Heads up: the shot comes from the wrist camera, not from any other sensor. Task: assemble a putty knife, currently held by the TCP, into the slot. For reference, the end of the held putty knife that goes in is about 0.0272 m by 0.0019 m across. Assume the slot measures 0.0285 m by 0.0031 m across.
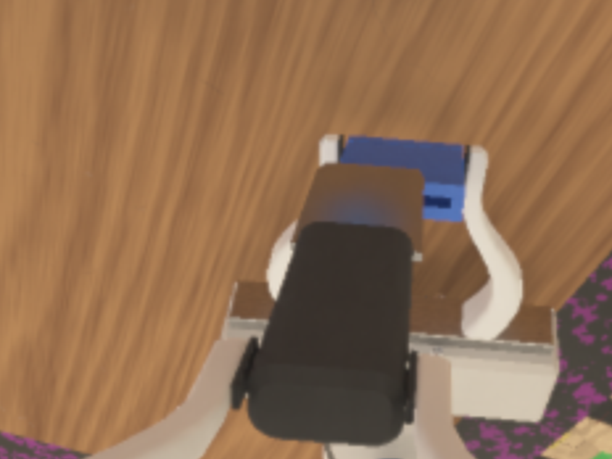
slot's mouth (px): [398, 198]
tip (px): [372, 167]
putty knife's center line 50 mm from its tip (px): [356, 247]
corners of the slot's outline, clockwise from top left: [346, 188], [452, 197], [450, 208], [346, 199]
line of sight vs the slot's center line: 20°
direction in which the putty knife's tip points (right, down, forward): [0.04, -0.56, 0.83]
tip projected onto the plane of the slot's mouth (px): [373, 164]
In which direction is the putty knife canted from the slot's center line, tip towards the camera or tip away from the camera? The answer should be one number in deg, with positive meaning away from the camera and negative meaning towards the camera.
-1
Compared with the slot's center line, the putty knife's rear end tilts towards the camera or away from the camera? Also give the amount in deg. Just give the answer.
away, 1°
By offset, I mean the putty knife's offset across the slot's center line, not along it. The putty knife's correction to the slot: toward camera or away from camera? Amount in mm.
Away from camera, 7.9 mm.
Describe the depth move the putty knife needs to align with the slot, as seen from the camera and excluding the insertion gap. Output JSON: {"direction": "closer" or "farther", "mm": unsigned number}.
{"direction": "farther", "mm": 7.9}
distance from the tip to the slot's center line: 11.5 mm
